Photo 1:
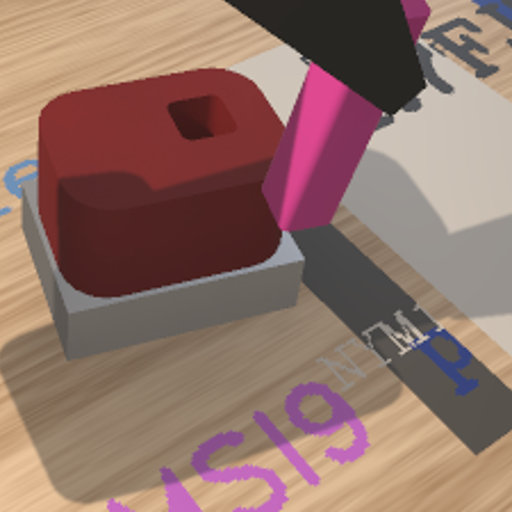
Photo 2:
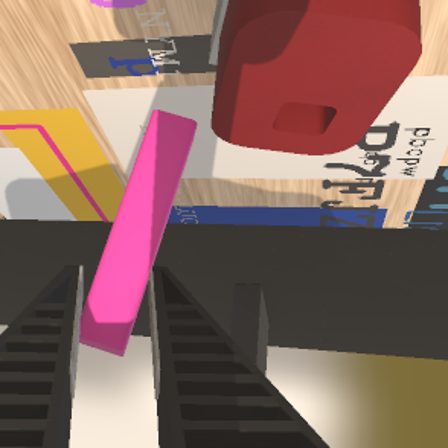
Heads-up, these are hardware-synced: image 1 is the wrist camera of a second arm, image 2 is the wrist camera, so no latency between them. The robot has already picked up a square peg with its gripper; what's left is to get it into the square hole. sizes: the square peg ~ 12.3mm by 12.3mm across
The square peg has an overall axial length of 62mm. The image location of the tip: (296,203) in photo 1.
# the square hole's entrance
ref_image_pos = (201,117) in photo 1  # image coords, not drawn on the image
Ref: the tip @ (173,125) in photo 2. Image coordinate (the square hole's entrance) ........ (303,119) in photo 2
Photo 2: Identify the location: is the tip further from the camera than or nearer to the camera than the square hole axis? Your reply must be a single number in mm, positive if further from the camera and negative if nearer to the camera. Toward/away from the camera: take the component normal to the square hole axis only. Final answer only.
+3.8
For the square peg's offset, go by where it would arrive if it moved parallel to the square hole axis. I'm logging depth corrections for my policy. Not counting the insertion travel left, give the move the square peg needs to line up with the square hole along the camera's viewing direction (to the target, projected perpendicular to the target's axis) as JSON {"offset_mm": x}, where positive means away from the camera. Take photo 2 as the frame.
{"offset_mm": -3.8}
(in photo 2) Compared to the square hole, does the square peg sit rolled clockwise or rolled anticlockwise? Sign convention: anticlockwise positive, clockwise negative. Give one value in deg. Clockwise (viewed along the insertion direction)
0
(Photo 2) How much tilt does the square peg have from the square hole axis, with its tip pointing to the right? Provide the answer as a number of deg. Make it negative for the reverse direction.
+11
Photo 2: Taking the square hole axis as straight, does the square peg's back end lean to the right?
no
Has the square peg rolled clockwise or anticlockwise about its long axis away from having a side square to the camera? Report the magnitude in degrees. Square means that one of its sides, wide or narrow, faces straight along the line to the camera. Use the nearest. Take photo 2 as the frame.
anticlockwise, 4°
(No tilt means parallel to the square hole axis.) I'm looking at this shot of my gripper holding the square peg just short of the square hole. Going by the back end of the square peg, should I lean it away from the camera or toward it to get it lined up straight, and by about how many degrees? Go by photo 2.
Toward the camera, 2°
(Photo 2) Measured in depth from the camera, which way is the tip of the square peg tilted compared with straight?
Toward the camera
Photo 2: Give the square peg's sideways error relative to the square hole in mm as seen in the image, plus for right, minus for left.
-33.5 mm
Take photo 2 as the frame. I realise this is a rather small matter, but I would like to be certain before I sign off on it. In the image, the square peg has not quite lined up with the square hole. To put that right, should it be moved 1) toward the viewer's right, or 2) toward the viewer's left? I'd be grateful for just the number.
1
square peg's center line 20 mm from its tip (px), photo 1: (322,145)
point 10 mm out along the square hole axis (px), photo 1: (205,83)
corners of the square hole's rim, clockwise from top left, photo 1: (163,103), (217,93), (240,131), (184,142)
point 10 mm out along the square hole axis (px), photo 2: (302,153)
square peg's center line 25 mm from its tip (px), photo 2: (145,208)
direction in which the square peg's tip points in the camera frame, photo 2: [0.31, -0.91, 0.28]
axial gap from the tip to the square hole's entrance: 1.5 mm
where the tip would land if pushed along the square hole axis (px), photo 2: (174,120)
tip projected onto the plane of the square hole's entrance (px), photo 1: (295,209)
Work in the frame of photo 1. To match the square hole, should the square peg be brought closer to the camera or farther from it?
Farther
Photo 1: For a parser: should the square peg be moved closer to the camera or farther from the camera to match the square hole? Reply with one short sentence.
It should be moved farther from the camera.
